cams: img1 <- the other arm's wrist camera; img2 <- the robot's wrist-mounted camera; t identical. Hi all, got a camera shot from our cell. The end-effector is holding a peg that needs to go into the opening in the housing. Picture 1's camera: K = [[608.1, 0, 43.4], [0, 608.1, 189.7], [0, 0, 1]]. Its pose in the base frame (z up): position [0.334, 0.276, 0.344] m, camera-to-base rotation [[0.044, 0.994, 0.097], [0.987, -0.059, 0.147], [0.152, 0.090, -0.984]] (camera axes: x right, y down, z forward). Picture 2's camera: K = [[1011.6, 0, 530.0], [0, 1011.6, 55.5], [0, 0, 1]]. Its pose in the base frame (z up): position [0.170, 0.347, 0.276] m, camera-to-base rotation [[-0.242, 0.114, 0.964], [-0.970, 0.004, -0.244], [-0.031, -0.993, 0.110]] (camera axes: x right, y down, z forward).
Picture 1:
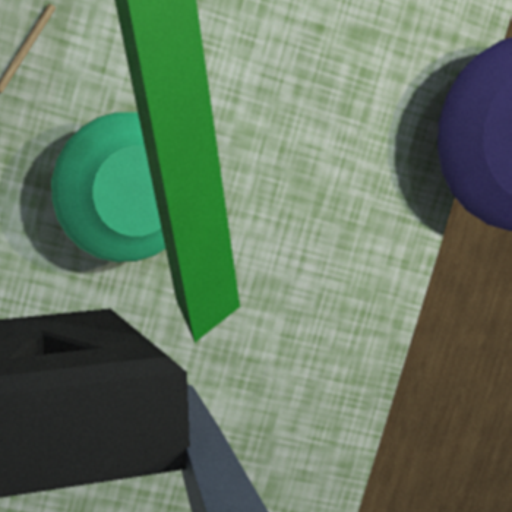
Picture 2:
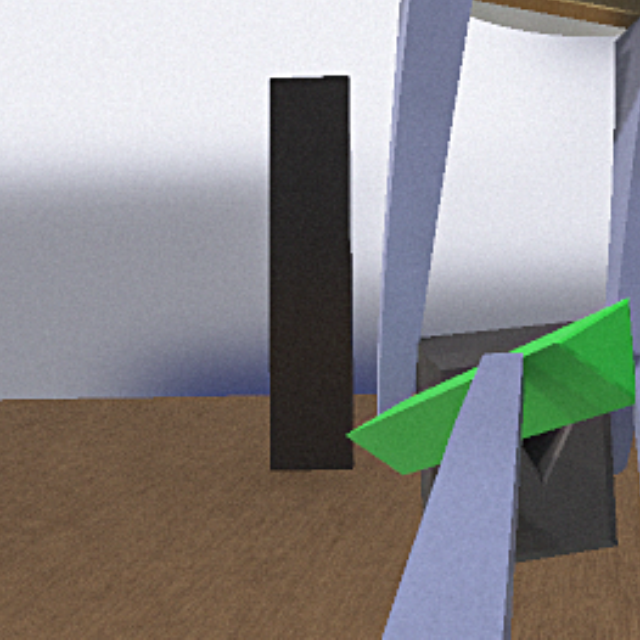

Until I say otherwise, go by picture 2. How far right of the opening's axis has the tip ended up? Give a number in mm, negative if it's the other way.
-32
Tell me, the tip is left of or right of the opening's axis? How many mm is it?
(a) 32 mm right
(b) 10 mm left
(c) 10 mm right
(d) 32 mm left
d
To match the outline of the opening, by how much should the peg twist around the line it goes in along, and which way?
Clockwise, 20°.
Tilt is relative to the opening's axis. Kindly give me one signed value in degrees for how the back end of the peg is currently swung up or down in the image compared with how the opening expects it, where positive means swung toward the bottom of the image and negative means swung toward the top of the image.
-22°
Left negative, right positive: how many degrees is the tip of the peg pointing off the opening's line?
-15°
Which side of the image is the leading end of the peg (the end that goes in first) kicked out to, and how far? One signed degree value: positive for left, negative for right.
15°
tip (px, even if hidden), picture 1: (203,318)
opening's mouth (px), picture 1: (51,344)
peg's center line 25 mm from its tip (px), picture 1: (186,219)
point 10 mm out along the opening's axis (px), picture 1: (49,297)
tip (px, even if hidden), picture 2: (383,436)
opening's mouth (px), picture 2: (541,430)
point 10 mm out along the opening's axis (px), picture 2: (554,444)
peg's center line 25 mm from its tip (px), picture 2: (435,416)
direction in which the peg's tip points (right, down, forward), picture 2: [-0.47, 0.43, 0.77]
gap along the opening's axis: 3 mm
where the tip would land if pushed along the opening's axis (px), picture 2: (382,431)
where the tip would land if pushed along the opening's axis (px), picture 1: (204,333)
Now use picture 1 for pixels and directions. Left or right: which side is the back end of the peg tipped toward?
Left
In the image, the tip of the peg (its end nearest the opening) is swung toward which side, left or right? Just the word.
right
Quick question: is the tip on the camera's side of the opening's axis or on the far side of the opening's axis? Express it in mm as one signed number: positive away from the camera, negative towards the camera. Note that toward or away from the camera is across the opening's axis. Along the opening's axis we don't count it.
6
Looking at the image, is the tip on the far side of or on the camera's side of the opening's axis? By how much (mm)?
6 mm to the far side
